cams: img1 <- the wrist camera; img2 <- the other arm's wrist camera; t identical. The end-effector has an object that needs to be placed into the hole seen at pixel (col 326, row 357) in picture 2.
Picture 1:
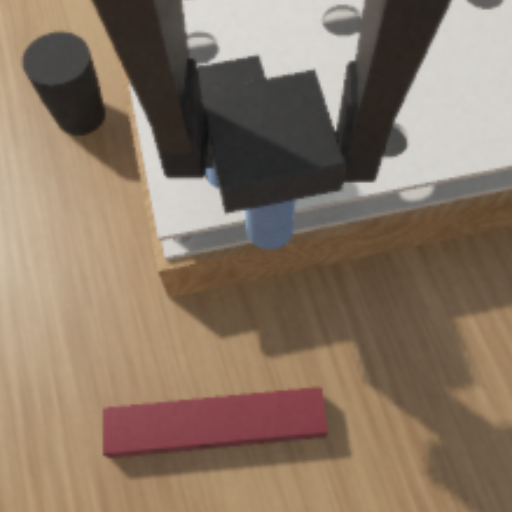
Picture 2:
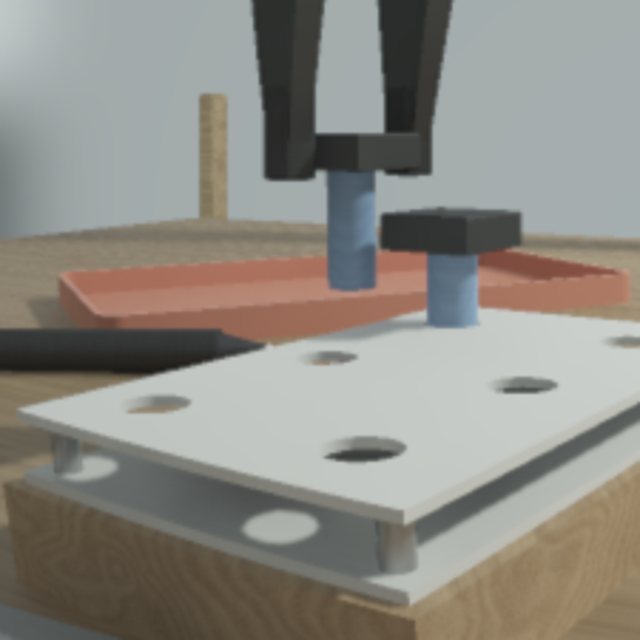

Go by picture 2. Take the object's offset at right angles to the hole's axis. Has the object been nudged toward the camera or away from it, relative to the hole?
Away from it
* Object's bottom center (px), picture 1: (269, 228)
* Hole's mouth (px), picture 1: (385, 138)
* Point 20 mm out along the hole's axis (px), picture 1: (402, 81)
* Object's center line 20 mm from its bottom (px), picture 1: (269, 177)
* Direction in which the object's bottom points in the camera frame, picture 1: [0.03, 0.32, 0.95]
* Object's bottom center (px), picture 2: (352, 287)
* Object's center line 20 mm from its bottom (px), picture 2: (351, 200)
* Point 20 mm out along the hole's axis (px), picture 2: (322, 253)
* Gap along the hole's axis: 7 mm
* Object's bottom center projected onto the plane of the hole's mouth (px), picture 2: (353, 317)
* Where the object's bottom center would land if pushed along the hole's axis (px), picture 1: (269, 243)
